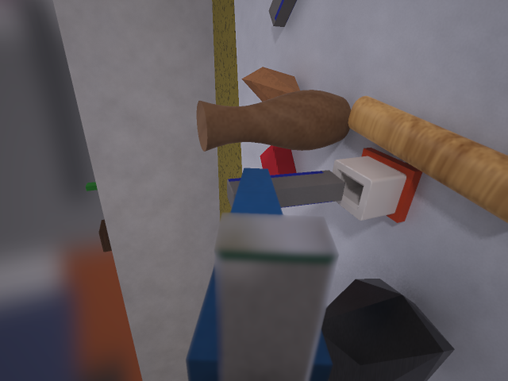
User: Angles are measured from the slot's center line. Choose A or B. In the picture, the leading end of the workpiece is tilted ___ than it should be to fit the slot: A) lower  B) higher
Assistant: A

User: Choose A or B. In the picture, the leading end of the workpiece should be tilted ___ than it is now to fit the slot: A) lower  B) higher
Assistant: B

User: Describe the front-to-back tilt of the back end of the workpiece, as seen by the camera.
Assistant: Leaning away from the camera

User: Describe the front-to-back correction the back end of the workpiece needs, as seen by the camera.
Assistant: Leaning toward the camera

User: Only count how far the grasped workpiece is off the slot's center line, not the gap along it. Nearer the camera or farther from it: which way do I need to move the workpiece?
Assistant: Nearer the camera.

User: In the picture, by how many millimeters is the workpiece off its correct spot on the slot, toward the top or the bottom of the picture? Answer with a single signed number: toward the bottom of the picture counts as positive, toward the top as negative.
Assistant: -3 mm

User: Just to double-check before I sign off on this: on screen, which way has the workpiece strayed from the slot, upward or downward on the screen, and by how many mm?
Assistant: Upward, 3 mm

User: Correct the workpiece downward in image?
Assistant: Yes
